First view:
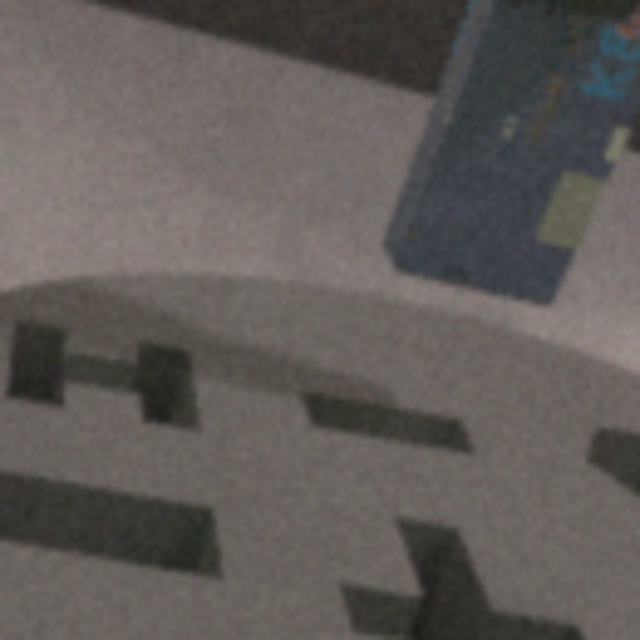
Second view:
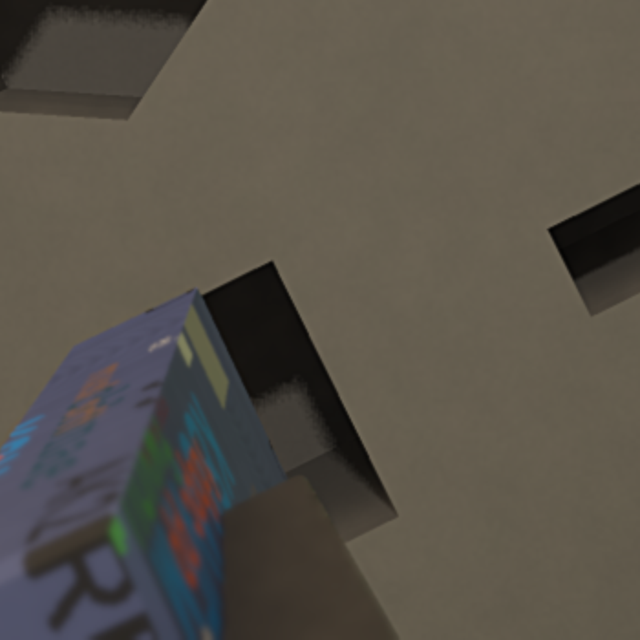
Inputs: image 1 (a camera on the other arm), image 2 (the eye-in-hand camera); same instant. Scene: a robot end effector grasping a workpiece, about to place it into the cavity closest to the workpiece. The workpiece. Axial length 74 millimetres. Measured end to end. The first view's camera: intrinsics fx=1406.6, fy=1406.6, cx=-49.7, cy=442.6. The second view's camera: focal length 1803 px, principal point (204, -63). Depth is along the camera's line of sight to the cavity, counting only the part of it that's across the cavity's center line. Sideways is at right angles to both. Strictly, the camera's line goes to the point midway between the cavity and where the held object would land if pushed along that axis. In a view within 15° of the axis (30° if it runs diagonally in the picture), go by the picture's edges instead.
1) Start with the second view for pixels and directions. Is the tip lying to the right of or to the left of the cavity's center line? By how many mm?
7 mm left
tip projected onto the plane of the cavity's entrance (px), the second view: (206, 386)
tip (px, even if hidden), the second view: (202, 456)
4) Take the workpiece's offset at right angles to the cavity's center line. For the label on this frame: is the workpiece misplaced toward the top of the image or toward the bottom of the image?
Top
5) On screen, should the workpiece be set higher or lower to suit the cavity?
lower
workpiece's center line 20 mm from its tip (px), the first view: (510, 160)
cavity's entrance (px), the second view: (274, 418)
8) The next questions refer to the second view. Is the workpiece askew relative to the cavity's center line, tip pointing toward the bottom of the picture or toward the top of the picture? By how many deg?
2° down
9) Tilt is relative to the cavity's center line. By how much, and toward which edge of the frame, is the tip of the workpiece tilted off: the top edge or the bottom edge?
2° toward the bottom edge
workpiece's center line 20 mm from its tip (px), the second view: (190, 518)
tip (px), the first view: (463, 278)
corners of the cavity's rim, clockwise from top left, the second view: (149, 320), (272, 259), (398, 516), (275, 577)
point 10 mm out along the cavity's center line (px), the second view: (276, 444)
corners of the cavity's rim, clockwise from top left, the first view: (300, 390), (459, 418), (478, 456), (310, 426)
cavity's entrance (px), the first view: (387, 422)
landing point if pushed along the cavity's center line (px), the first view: (415, 415)
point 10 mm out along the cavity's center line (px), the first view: (405, 369)
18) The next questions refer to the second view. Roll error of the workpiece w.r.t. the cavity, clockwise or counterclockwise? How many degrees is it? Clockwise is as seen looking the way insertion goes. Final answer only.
1° clockwise
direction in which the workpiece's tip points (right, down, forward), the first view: [-0.20, 0.86, 0.47]
